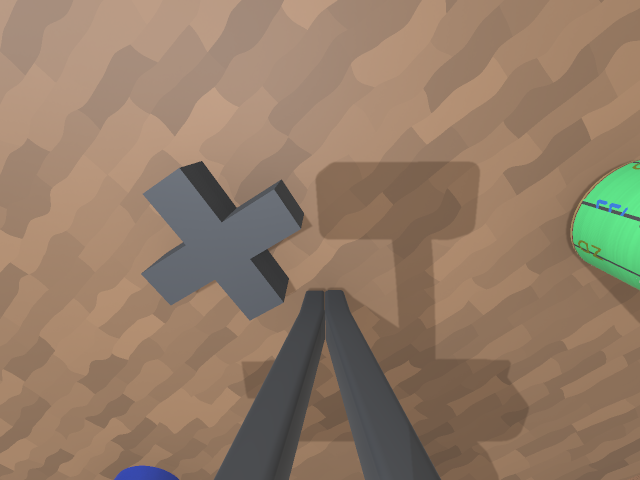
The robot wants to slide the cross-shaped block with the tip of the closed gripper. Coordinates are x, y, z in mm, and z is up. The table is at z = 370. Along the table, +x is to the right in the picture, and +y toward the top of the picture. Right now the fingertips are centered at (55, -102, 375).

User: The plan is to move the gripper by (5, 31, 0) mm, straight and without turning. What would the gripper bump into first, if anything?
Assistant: Nothing

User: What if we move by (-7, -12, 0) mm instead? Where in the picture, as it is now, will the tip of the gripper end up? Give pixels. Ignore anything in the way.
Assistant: (310, 325)
